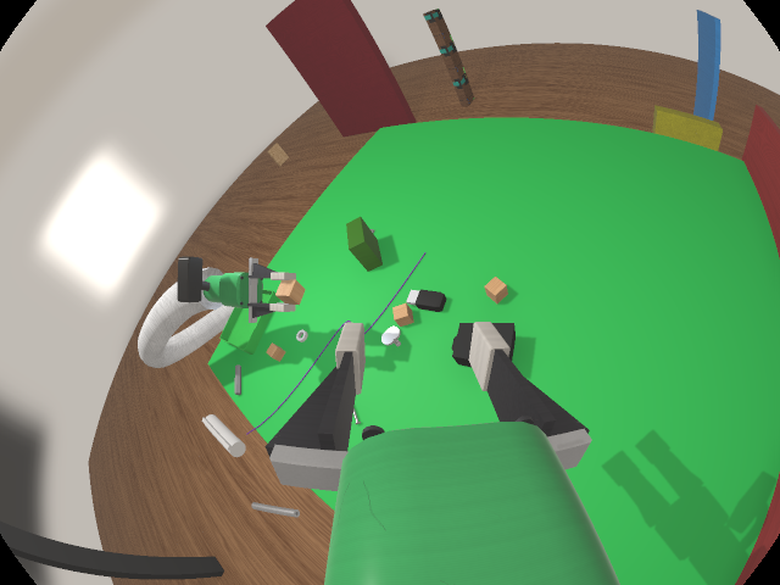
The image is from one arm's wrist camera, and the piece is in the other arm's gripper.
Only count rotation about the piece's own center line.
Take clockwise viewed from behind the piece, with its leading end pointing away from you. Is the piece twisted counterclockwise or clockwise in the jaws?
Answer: counterclockwise

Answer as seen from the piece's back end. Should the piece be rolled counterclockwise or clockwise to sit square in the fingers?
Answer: clockwise

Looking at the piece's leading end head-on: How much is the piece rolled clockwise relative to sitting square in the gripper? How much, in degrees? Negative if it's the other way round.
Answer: 31

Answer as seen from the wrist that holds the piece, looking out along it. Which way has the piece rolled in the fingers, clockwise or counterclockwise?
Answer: counterclockwise
